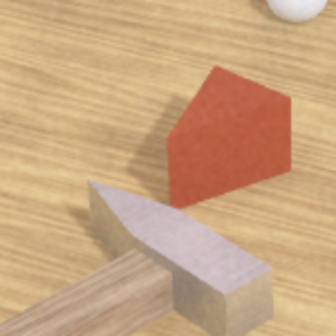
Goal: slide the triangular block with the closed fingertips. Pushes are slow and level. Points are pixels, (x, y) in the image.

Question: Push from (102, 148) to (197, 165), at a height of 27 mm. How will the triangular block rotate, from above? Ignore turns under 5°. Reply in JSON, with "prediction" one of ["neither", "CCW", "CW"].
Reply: {"prediction": "CCW"}
